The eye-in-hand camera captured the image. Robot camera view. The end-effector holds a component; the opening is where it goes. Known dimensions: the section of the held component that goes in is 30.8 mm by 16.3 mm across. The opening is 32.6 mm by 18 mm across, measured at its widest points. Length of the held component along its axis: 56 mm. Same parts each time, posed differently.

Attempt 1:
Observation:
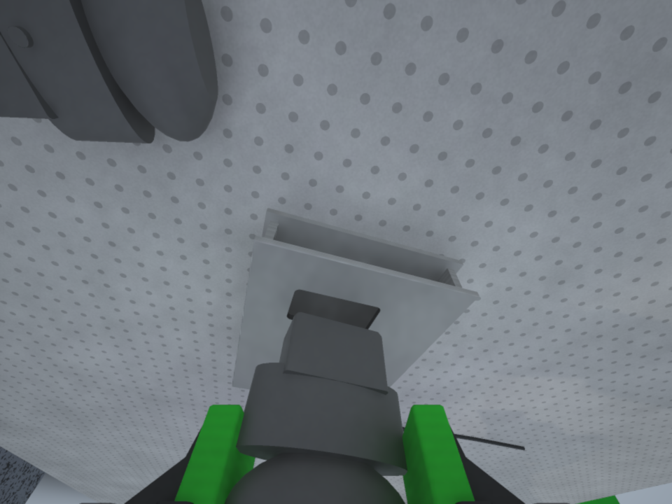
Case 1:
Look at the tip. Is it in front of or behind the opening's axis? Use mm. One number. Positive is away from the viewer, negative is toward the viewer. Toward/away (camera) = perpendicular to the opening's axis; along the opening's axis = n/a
-0.5
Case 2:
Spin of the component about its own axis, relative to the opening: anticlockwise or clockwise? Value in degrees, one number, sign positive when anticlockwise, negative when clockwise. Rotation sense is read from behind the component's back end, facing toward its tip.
-3
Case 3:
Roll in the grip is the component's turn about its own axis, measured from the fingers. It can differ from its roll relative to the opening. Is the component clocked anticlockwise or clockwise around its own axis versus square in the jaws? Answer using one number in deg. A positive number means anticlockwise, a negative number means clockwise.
-20
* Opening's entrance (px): [332, 313]
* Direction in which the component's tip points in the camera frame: [0.04, -0.63, 0.78]

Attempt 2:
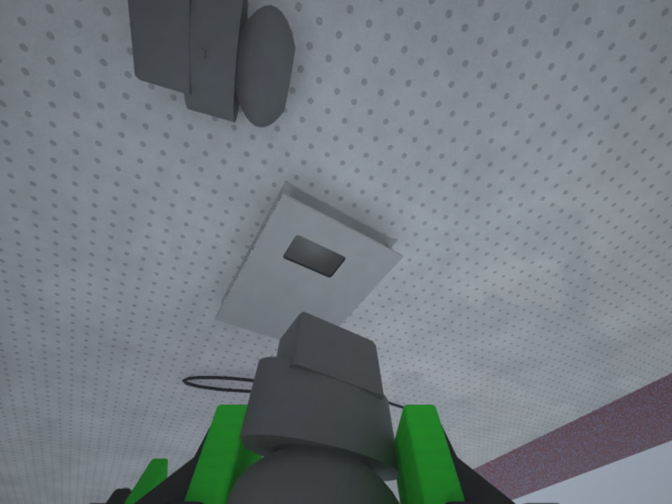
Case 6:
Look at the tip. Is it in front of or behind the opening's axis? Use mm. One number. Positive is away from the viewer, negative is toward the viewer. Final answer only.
-11.5
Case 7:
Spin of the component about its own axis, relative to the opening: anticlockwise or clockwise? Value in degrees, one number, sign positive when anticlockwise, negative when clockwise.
0
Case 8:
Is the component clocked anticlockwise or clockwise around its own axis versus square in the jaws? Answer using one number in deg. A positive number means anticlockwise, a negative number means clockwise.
-32
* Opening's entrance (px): [314, 257]
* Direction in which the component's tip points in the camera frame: [0.00, -0.54, 0.84]
